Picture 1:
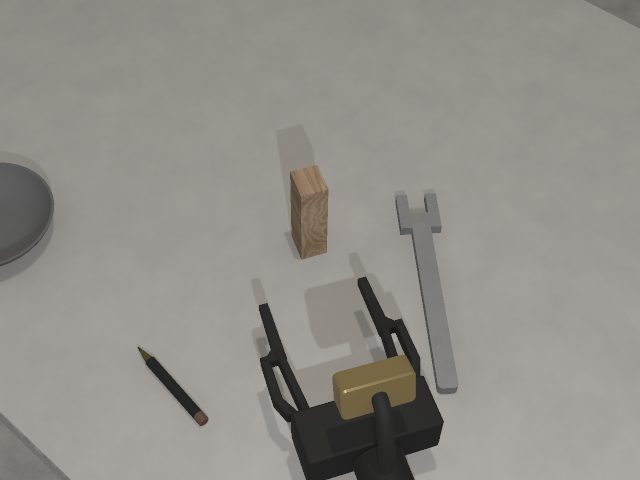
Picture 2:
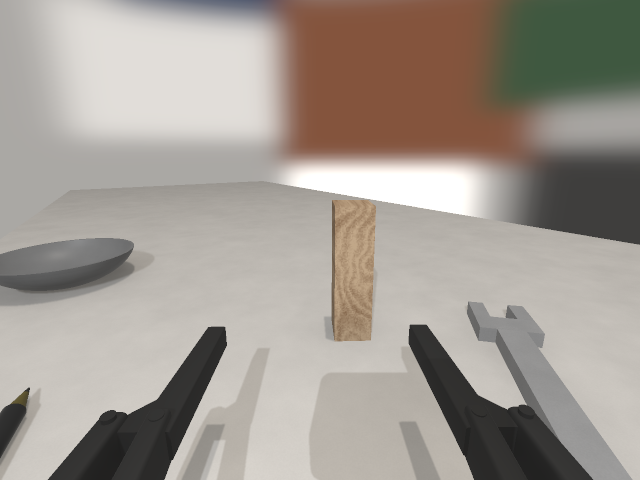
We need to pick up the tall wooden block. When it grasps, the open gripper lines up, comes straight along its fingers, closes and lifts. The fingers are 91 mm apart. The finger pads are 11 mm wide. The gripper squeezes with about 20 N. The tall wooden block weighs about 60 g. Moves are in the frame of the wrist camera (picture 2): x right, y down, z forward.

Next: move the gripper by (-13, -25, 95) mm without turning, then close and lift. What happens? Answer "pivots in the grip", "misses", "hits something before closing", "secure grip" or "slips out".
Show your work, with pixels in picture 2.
Open fingertips: (245, 269) and (360, 268)
Their height above the table: 53 mm
Way in: a finger hits the tall wooden block at (363, 270).
Answer: hits something before closing

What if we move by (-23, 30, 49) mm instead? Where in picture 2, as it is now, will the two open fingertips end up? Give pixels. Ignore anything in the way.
(211, 359) and (352, 358)

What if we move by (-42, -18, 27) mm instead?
(166, 291) and (323, 289)

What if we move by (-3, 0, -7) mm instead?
(216, 341) and (407, 338)

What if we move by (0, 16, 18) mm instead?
(235, 355) and (399, 353)

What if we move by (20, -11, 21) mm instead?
(271, 305) and (433, 304)

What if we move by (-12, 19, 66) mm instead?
(236, 335) and (365, 333)

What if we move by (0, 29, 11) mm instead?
(232, 384) and (403, 382)
